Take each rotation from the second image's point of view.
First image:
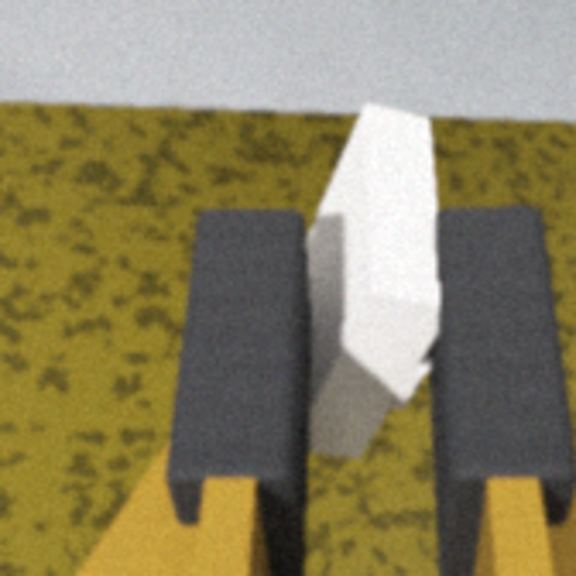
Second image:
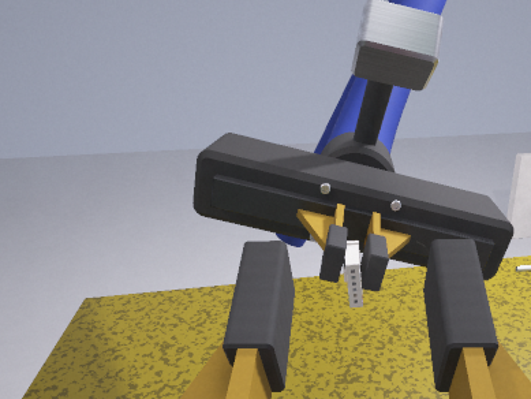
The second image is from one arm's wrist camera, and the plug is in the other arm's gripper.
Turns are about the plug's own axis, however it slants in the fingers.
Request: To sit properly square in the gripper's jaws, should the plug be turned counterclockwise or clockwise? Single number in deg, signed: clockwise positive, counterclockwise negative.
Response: 19.1
